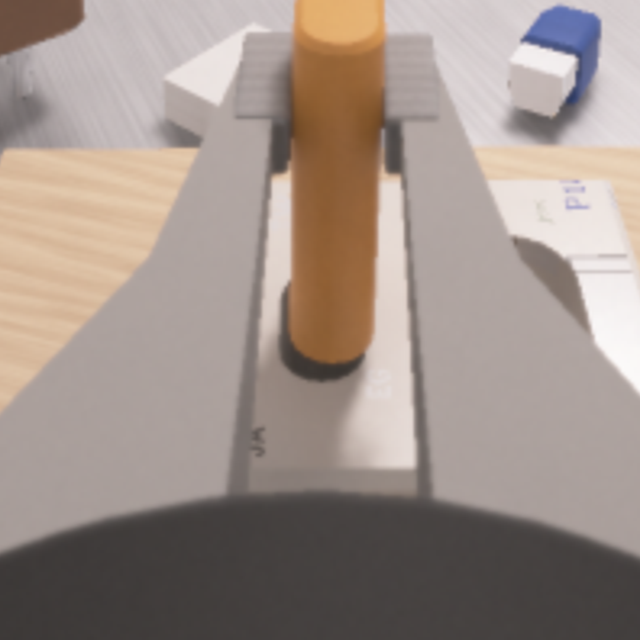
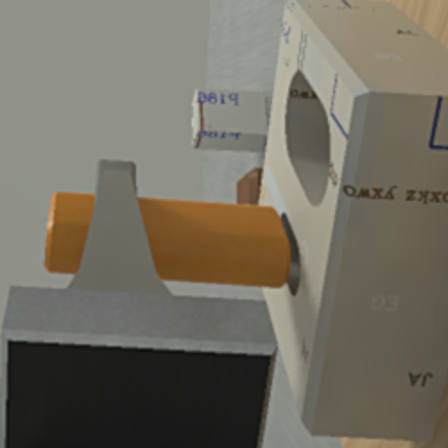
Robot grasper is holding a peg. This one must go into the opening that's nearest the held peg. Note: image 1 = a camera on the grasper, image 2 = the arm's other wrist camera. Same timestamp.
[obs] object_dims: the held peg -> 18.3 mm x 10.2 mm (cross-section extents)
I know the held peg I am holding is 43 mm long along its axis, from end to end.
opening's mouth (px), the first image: (322, 322)
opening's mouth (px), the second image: (288, 252)
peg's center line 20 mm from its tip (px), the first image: (335, 176)
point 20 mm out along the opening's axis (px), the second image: (181, 247)
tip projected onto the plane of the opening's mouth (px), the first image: (332, 322)
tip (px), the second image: (280, 246)
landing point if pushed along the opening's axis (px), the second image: (289, 246)
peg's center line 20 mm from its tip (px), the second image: (173, 238)

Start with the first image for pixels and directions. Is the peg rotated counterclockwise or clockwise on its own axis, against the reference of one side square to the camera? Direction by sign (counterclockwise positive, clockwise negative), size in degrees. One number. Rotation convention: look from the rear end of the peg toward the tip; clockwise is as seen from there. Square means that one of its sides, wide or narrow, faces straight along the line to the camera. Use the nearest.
0.3
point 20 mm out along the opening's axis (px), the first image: (321, 188)
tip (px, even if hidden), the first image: (332, 311)
